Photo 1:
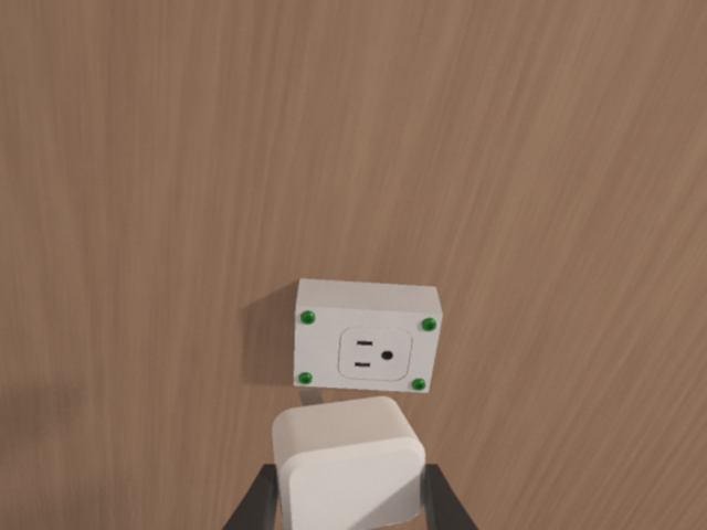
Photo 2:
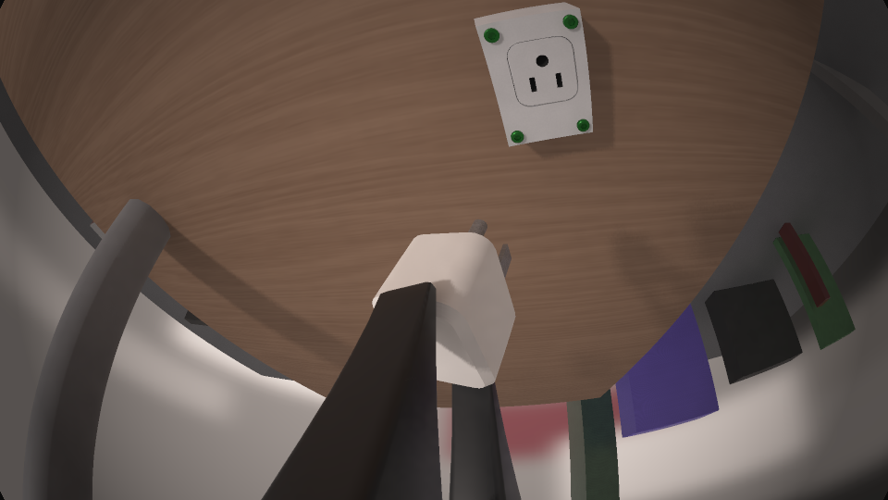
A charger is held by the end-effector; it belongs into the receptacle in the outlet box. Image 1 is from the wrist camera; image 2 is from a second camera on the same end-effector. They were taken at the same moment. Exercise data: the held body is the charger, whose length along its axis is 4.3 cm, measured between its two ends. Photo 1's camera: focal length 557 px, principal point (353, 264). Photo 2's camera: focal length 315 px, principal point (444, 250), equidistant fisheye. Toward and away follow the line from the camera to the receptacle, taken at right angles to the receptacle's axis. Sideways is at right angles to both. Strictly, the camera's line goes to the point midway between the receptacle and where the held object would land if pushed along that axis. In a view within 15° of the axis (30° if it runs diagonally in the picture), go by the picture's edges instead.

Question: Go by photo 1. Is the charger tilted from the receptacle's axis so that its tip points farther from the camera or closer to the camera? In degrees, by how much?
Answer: Farther, 15 deg

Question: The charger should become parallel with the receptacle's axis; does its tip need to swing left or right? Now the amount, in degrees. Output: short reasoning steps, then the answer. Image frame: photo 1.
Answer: Tip at (325, 407)
30 mm back along its center line: (345, 462)
If it were straight, that would be at (321, 487)
The difference has a component of 24.6 px right
At about 3.77 px/mm, that's 24.6 / 3.77 = 6.5 mm
Its rear end leans asin(6.5 / 30) = 13° that way, so its tip points left
Answer: Right, 13 deg

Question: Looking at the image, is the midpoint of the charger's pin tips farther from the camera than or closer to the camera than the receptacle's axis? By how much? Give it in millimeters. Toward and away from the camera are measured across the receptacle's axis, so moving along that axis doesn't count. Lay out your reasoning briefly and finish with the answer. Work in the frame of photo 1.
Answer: Photo 1: tip at (325, 407), receptacle at (374, 354)
Photo 2: tip at (485, 238), receptacle at (544, 72)
Let g be the gap along the axis, d the offset away from photo 1's camera, and s the offset to the right in photo 1
s ≈ -18.5 mm
In photo 1 it looks 15.5 mm out along the axis: 0.62 g + 0.78 d + 0.04 s = 15.5
In photo 2 it looks -42.5 mm across the axis (right is positive): 0.95 d + 0.31 s = -42.5
Solving: g = 74.9 mm, d = -38.7 mm
Answer: Closer, 38.7 mm
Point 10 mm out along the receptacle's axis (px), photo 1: (375, 368)
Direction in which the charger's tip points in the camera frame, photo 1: [-0.22, -0.24, 0.95]
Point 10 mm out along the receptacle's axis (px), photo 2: (549, 79)
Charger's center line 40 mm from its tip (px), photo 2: (438, 342)
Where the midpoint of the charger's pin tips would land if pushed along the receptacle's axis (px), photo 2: (478, 126)
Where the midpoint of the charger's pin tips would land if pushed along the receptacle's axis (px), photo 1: (332, 284)
